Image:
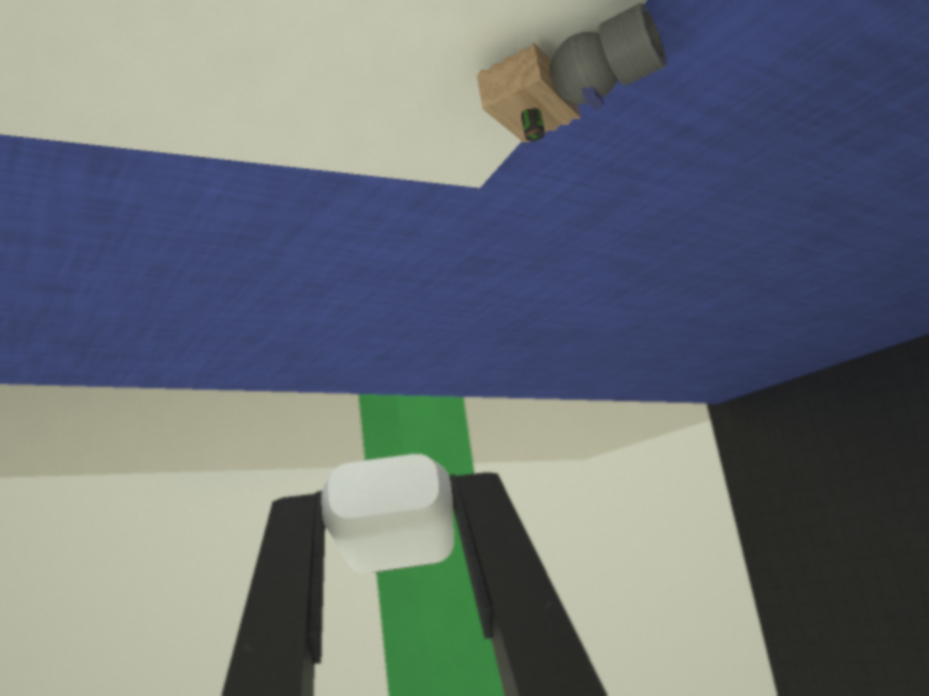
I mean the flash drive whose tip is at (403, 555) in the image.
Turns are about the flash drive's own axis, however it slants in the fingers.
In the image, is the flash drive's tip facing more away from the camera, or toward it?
Away
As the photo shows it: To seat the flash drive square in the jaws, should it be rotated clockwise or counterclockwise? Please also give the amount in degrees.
0 degrees
